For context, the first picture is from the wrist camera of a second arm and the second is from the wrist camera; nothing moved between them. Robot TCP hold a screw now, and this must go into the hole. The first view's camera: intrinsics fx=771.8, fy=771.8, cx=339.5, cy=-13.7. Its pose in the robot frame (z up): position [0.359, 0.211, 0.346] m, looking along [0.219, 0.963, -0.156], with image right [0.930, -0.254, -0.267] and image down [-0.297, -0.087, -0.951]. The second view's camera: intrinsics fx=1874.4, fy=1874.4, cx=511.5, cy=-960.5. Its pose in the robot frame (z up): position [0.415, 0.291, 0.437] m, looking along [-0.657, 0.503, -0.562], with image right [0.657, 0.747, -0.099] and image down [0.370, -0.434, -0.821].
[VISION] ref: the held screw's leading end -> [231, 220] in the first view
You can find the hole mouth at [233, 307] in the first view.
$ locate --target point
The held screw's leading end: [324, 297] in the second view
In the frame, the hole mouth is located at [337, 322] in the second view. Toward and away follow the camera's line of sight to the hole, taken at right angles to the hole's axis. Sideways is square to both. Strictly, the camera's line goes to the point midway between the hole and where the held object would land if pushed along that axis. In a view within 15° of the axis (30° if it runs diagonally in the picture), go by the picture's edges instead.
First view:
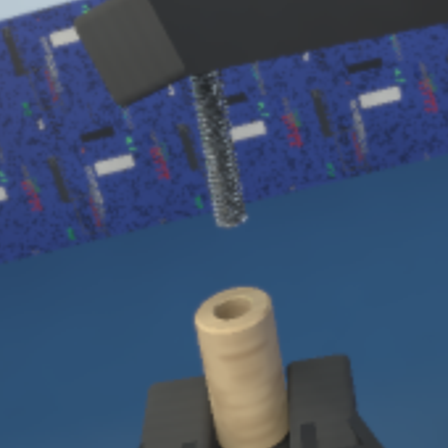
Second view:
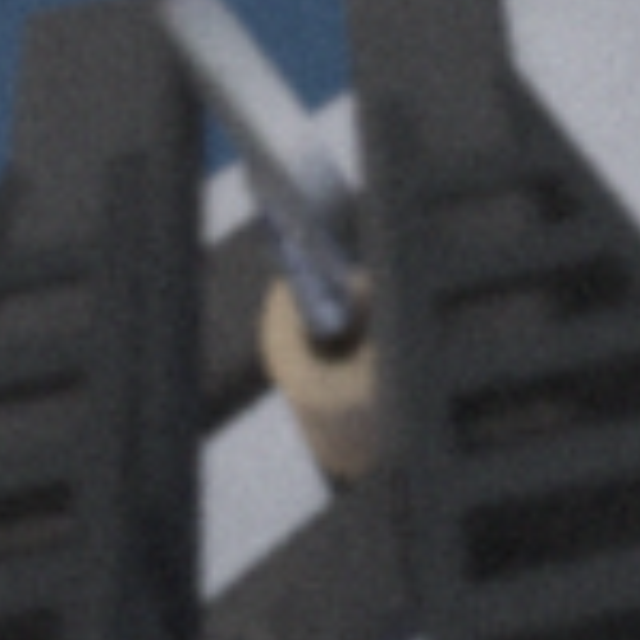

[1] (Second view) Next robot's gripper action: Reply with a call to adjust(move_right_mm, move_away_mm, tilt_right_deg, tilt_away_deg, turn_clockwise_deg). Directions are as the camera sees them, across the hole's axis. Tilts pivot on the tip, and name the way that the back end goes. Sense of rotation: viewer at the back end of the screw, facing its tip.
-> adjust(0.3, 1.9, 0, 0, 0)
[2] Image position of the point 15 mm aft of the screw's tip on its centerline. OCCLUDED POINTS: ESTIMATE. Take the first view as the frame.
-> [211, 108]
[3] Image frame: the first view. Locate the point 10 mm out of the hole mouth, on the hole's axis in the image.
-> [220, 236]
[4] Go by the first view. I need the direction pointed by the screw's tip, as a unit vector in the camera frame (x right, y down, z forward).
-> [0.14, 0.98, 0.16]
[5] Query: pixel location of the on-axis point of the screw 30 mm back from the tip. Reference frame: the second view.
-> [261, 119]
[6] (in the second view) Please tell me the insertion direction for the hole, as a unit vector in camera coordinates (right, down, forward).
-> [0.05, 0.75, 0.66]
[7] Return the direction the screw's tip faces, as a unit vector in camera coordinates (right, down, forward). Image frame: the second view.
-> [0.05, 0.75, 0.66]
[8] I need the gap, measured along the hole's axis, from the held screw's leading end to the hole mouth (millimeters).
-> 12.0 mm
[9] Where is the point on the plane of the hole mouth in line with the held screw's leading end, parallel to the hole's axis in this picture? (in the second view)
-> [344, 353]
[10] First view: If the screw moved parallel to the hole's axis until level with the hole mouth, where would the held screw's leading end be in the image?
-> [247, 306]
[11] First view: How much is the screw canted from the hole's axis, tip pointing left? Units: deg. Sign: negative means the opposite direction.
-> 0
